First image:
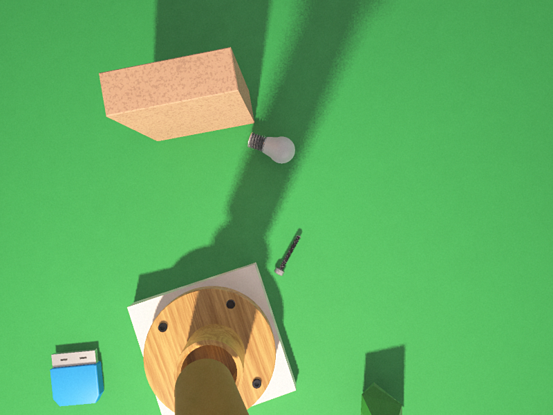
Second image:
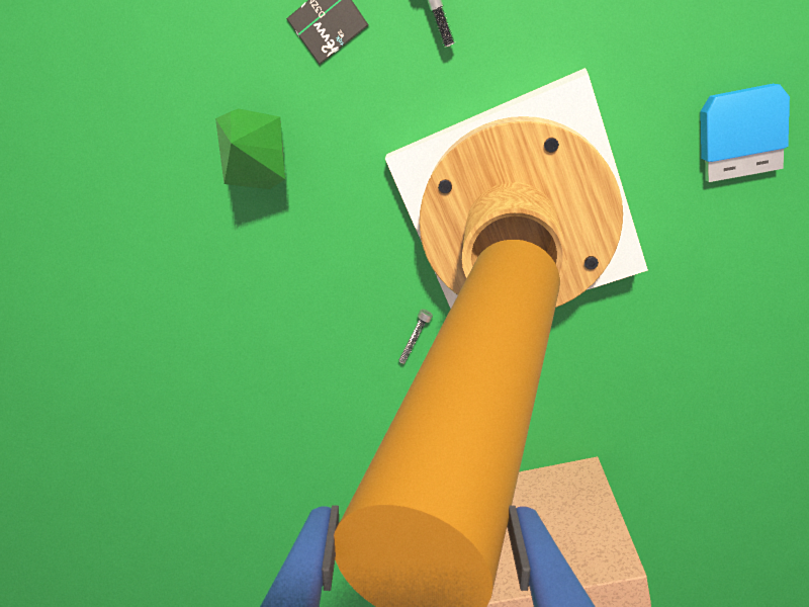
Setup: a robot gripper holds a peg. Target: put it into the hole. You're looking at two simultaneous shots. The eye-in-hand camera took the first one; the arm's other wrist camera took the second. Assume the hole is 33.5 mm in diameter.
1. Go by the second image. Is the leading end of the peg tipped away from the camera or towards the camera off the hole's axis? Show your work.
Leading end at (515, 280)
50 mm back along its center line: (488, 352)
If it were straight, that would be at (519, 347)
The difference has a component of 4.8 px away from the camera
At about 3.0 px/mm, that's 4.8 / 3.0 = 1.6 mm
Its back end leans asin(1.6 / 50) = 2° that way, so its leading end points towards the camera
Final answer: towards
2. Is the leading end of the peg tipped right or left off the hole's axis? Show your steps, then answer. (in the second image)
Leading end at (515, 280)
50 mm back along its center line: (488, 352)
If it were straight, that would be at (519, 347)
The difference has a component of 31.6 px left
At about 3.46 px/mm, that's 31.6 / 3.46 = 9.1 mm
Its back end leans asin(9.1 / 50) = 10° that way, so its leading end points right
Final answer: right
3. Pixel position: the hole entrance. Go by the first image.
(208, 374)
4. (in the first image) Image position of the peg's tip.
(204, 388)
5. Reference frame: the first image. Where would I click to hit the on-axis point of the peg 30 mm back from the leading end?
(209, 409)
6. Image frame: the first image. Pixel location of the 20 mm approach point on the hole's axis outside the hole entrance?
(204, 387)
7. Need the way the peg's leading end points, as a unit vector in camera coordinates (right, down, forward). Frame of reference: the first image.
[-0.23, 0.08, 0.97]
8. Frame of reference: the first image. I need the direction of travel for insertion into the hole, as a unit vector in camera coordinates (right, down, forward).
[-0.05, 0.04, 1.00]
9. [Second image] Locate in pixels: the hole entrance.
(513, 258)
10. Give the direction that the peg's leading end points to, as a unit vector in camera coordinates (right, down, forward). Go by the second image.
[0.30, -0.45, 0.84]
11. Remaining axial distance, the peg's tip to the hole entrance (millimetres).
21.9 mm
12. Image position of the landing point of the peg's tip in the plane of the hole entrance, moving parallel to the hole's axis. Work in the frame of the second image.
(513, 258)
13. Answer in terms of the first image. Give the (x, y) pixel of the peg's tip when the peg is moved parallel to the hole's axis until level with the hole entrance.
(208, 374)
